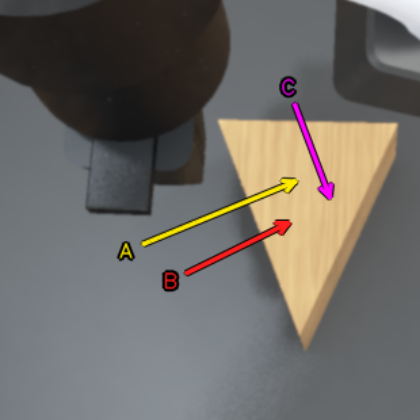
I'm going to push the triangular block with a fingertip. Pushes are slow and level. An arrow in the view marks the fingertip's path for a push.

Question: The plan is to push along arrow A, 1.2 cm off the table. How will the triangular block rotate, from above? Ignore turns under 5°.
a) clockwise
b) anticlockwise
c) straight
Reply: a
